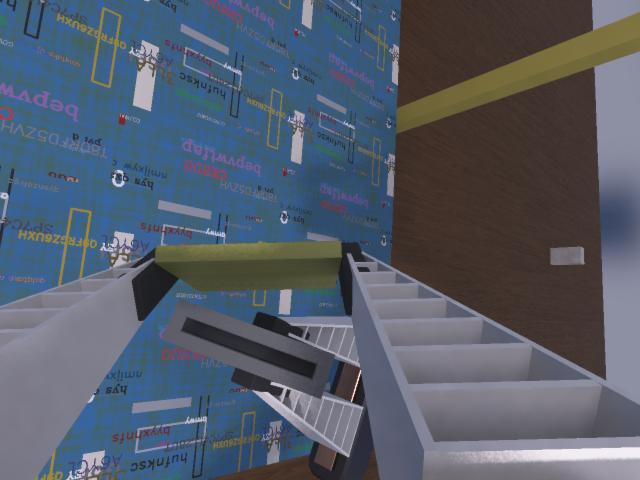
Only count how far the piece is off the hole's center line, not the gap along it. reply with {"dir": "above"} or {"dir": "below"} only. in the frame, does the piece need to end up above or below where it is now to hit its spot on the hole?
{"dir": "below"}
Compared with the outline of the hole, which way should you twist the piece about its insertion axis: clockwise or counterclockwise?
Twist it clockwise.
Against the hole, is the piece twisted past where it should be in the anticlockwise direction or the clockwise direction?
anticlockwise
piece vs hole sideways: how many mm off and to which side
8.7 mm, right
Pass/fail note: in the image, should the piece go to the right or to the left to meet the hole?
To the left
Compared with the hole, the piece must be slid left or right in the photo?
Left
